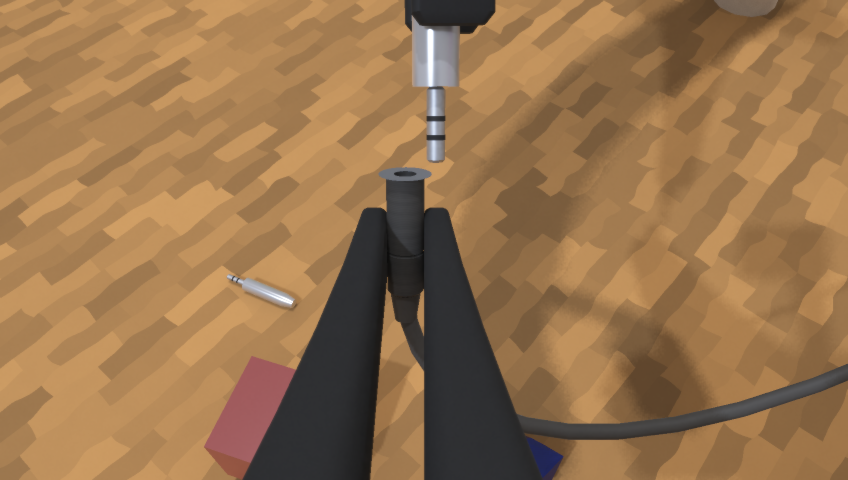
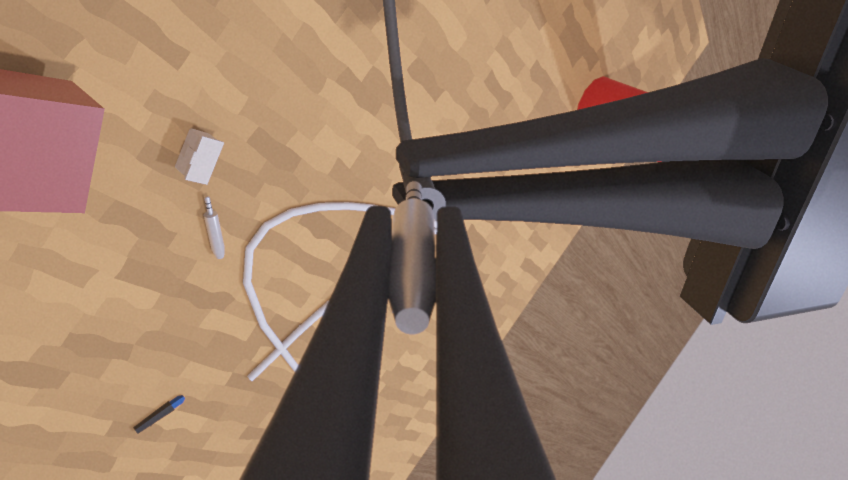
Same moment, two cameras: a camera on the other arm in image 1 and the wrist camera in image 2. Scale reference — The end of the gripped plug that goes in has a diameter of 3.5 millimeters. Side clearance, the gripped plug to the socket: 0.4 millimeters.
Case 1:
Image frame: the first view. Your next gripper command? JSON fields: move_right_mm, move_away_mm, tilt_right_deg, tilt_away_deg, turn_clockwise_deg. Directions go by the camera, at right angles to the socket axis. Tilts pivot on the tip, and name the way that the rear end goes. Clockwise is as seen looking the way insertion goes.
{"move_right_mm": -5.8, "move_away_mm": -3.5, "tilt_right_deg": 1, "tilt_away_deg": -8, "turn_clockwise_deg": 0}
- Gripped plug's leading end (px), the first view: (435, 162)
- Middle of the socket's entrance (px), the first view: (405, 174)
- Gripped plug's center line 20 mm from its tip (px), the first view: (435, 53)
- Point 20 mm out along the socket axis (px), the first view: (404, 63)
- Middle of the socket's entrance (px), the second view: (425, 206)
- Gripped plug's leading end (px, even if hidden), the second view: (414, 187)
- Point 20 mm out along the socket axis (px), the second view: (439, 251)
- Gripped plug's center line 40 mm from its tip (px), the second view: (412, 288)
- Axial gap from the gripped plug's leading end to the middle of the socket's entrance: 1.4 mm
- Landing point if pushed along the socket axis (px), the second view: (413, 184)
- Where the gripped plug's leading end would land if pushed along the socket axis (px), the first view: (435, 169)

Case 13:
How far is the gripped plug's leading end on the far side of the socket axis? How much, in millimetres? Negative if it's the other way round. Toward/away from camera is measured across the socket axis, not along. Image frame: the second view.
-6.6

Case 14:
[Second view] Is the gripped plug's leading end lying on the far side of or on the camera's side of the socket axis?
Camera's side
